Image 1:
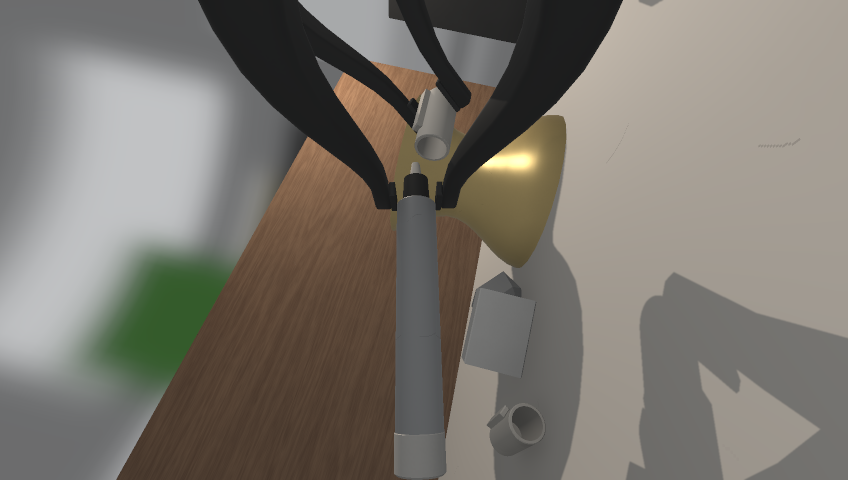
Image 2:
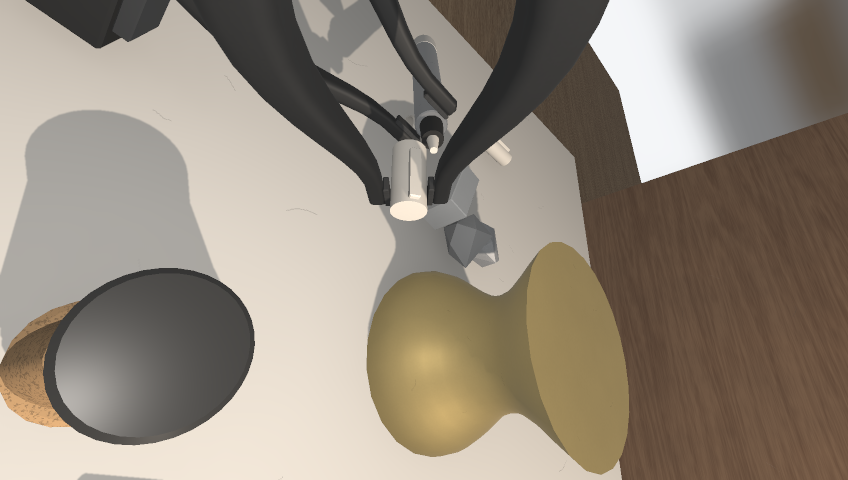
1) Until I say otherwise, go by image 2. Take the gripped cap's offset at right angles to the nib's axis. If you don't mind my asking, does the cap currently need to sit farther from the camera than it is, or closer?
farther

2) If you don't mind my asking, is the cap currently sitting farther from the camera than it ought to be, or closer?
closer

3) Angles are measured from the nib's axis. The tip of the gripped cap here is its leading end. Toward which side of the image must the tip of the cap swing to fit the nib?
Left

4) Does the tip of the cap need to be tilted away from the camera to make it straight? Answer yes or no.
yes

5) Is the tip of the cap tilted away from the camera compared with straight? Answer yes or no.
no

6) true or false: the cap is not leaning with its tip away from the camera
true

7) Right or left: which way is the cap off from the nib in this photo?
It's off to the left.

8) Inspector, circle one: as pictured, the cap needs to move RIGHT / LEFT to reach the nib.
Right

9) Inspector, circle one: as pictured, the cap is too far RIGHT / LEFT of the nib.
Left
